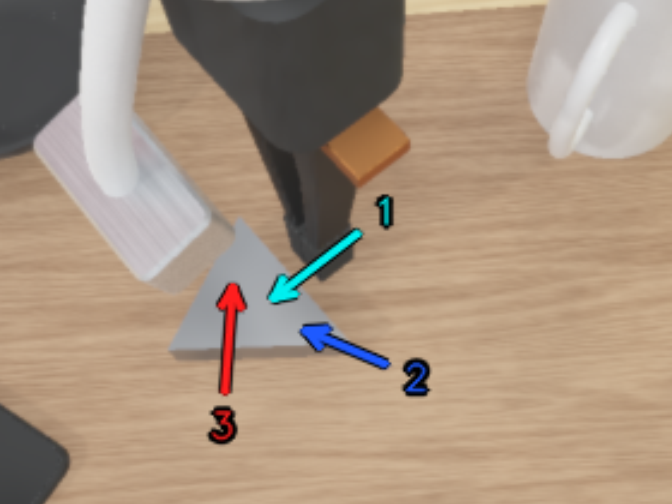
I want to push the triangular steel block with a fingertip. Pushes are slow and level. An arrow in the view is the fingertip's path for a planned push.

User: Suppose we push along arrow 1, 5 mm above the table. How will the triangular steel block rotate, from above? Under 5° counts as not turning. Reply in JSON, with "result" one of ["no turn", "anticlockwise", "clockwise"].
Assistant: {"result": "no turn"}
